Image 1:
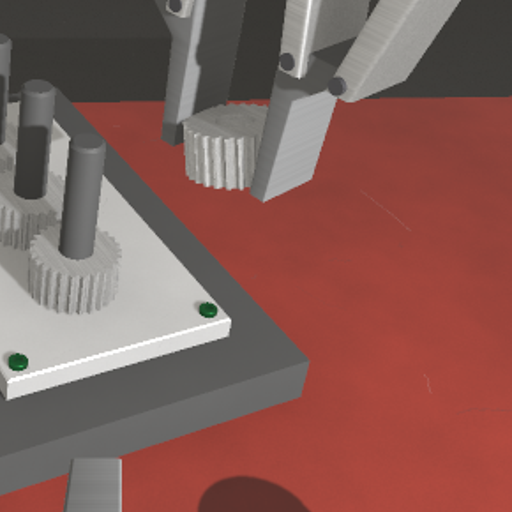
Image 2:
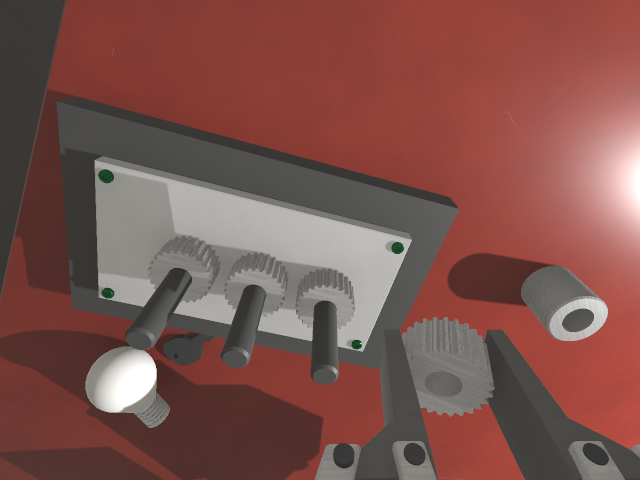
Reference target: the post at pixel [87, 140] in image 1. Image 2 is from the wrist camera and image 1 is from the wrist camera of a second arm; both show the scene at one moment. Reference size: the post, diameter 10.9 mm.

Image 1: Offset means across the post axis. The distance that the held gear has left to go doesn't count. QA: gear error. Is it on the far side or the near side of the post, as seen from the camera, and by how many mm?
Near side, 11.6 mm
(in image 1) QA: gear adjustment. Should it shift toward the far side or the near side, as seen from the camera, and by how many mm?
Far side, 11.6 mm
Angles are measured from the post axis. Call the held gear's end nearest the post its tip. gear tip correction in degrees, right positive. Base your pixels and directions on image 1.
-11
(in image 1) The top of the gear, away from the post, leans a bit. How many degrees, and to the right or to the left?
11° to the left
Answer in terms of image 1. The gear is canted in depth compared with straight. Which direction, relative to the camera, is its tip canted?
Toward the camera
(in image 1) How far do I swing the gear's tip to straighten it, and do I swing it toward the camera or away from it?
9°, away from the camera
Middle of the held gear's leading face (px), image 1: [237, 169]
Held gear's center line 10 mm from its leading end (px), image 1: [235, 136]
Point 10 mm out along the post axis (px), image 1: [91, 111]
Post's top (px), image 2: [324, 376]
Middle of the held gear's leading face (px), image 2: [442, 349]
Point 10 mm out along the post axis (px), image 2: [324, 399]
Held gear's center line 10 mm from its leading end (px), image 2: [442, 372]
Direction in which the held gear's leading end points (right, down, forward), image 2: [0.25, -0.45, 0.85]
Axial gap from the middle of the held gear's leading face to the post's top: 5.0 mm
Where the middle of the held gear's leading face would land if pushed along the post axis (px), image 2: [438, 339]
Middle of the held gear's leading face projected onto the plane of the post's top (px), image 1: [234, 184]
